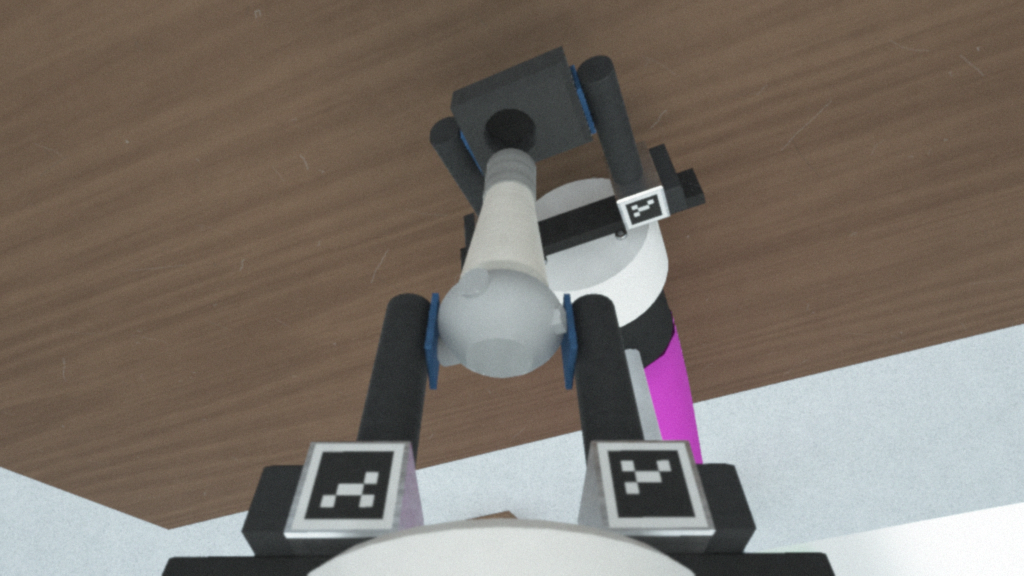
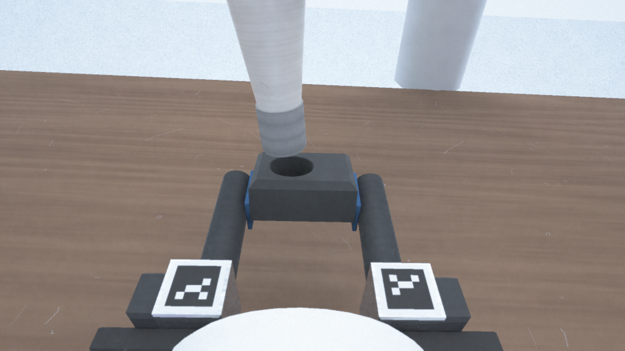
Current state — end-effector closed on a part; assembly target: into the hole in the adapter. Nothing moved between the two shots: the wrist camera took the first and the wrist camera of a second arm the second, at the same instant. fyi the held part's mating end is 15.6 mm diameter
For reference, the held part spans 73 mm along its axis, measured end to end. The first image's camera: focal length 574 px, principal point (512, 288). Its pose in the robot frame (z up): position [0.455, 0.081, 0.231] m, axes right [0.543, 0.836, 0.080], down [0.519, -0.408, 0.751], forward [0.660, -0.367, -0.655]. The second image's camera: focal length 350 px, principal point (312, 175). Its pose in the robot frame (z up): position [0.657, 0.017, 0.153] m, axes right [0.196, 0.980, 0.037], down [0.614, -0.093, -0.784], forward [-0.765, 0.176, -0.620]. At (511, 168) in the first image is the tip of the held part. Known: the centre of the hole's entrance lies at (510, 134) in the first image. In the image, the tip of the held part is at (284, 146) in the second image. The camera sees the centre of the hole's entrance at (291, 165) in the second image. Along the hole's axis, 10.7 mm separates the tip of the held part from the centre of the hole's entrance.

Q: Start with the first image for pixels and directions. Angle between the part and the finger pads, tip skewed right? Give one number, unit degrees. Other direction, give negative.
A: 3
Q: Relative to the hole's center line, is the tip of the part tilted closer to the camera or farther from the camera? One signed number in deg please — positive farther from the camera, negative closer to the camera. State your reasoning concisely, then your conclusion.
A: If it were straight, the part would be seen about 29° from end-on
It's seen about 36° from end-on
Its back end leans 36 - 29 = 7° farther from the camera, so its tip points closer to the camera
So: -7
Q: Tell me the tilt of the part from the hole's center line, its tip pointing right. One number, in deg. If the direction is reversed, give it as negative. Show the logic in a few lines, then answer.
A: Tip at (511, 168)
50 mm back along its center line: (504, 285)
If it were straight, that would be at (513, 267)
The difference has a component of 10.5 px left
At about 4.0 px/mm, that's 10.5 / 4.0 = 2.6 mm
Its back end leans asin(2.6 / 50) = 3° that way, so its tip points right
So: 3
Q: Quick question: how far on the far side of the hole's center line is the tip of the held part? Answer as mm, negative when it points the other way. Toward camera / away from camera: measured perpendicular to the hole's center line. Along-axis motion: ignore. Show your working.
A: The first image: tip at (511, 168), hole at (510, 134)
The second image: tip at (284, 146), hole at (291, 165)
Let g be the gap along the axis, d the offset away from the first image's camera, and s the offset to the right in the first image
s ≈ 0.1 mm
In the first image it looks 10.4 mm out along the axis: 0.43 g + 0.9 d = 10.4
In the second image it looks 6.8 mm out along the axis: 0.89 g - 0.42 d - 0.18 s = 6.8
Solving: g = 10.7 mm, d = 6.4 mm
So: 6.4
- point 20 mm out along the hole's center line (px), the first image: (511, 164)
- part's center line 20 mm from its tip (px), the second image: (277, 91)
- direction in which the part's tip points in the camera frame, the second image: [0.06, 0.82, 0.56]
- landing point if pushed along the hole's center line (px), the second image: (284, 173)
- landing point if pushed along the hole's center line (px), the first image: (511, 152)
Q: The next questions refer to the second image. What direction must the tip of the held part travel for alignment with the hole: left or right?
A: right
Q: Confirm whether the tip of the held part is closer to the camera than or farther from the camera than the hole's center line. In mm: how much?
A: 5.9 mm closer
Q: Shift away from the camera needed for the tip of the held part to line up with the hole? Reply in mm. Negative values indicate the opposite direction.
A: 5.9
